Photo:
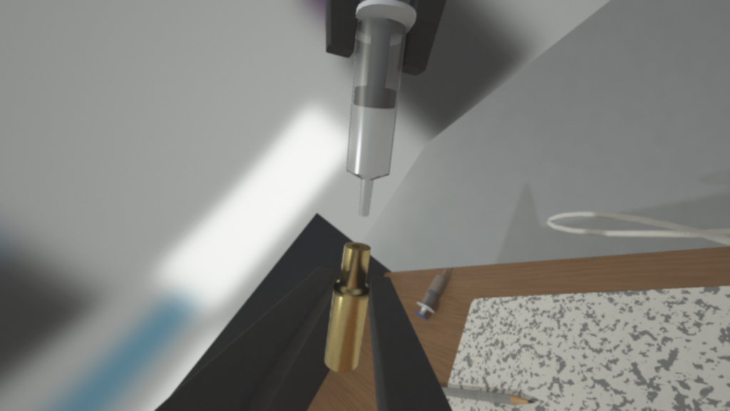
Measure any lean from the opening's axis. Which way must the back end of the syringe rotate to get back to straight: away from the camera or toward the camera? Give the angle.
Away from the camera, 5°
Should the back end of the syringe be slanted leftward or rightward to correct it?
It should be slanted rightward.
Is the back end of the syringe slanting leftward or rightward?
It slants leftward.
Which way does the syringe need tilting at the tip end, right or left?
Left
